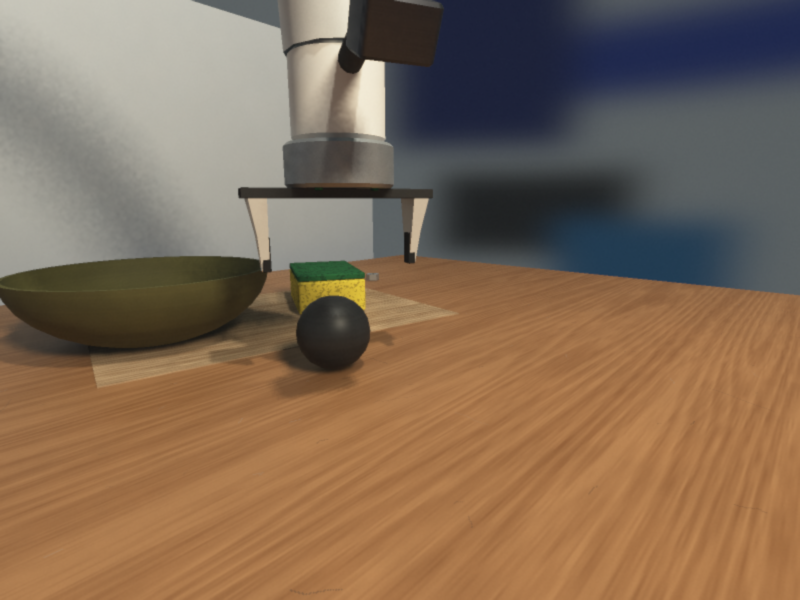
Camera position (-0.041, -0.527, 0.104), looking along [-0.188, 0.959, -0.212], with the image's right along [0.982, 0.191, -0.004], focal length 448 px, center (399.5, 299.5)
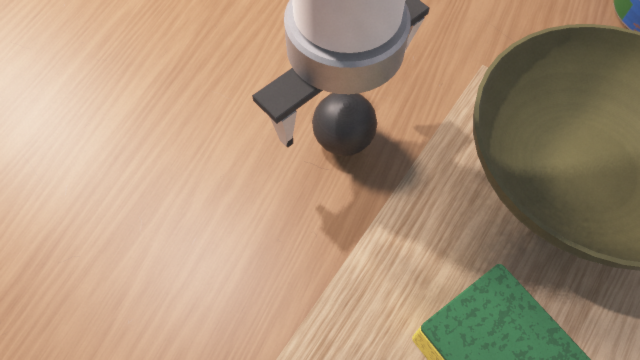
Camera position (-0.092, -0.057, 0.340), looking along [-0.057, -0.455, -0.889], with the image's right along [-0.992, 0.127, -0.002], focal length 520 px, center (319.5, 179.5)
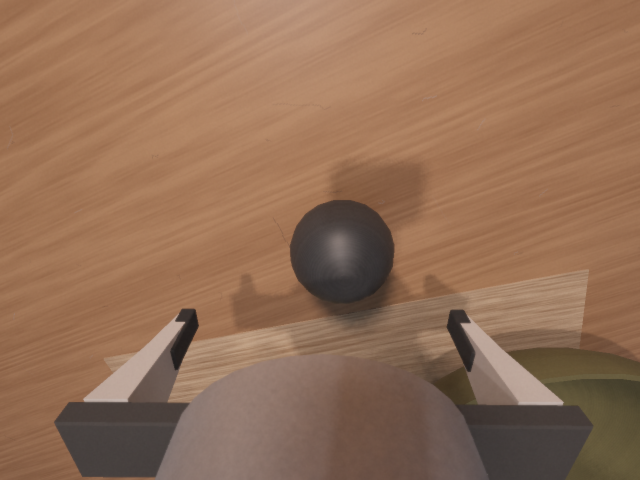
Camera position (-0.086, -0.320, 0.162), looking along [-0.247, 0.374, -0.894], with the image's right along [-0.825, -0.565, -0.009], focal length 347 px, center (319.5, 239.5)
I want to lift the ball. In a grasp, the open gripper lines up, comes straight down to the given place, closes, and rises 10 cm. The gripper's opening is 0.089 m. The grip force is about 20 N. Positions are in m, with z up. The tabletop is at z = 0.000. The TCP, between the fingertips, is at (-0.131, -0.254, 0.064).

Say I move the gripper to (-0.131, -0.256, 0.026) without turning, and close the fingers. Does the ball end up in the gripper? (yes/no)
yes
